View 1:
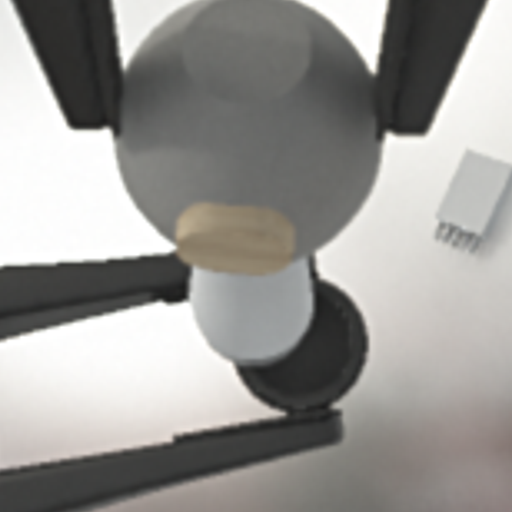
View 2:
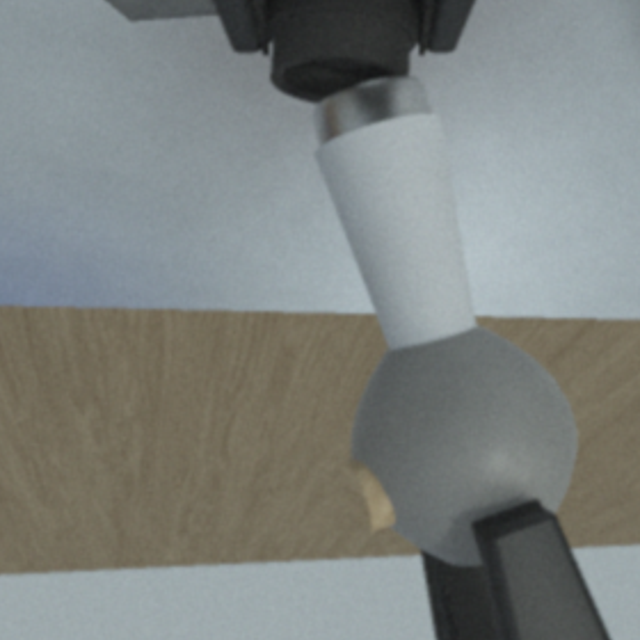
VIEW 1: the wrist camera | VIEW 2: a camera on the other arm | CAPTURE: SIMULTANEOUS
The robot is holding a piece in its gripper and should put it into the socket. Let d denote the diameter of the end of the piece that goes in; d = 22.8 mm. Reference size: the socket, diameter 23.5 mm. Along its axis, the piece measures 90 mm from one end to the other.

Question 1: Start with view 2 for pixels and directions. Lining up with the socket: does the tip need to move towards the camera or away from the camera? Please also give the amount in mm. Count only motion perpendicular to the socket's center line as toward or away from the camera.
10 mm away

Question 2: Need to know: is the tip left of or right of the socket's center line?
Right

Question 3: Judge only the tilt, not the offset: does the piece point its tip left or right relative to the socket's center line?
Left

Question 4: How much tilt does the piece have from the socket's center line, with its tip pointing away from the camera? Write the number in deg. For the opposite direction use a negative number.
-4
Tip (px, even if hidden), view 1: (251, 318)
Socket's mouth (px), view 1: (299, 340)
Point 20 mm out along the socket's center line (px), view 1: (300, 332)
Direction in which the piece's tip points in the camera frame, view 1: [-0.01, 0.30, 0.96]
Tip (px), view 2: (366, 97)
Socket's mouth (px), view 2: (339, 84)
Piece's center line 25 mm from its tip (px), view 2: (400, 222)
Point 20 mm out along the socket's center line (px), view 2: (333, 179)
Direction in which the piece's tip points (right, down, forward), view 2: [-0.26, -0.96, 0.01]
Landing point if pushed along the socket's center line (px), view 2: (368, 68)
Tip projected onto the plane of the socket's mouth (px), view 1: (252, 321)

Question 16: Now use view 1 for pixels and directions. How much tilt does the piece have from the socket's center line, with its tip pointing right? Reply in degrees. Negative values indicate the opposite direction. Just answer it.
-1
